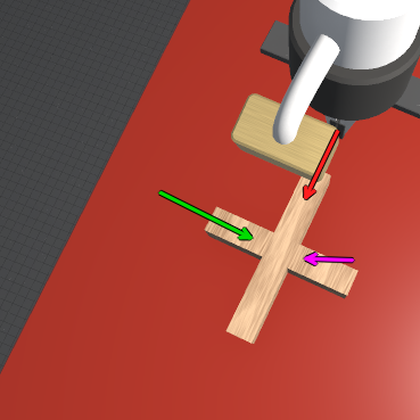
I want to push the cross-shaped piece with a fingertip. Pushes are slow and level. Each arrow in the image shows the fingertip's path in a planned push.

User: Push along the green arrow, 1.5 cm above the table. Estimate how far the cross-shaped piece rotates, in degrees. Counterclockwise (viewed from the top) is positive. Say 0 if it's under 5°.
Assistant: 0
